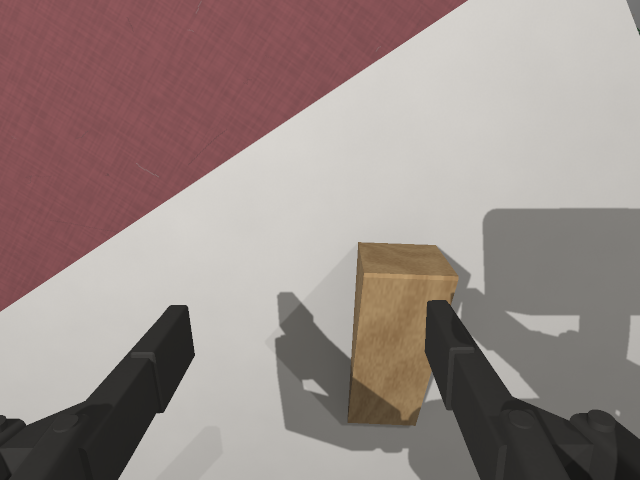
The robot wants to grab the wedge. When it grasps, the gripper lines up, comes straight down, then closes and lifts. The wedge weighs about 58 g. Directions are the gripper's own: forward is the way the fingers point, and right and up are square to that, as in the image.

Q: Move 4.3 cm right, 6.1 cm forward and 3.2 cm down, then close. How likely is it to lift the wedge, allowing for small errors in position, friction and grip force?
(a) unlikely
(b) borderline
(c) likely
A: c

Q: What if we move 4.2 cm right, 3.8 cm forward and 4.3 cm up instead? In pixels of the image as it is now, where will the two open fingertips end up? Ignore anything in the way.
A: [316, 179] and [520, 173]

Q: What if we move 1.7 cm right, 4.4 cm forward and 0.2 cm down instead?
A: [263, 283] and [444, 279]

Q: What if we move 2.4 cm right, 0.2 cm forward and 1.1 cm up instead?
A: [263, 296] and [501, 292]
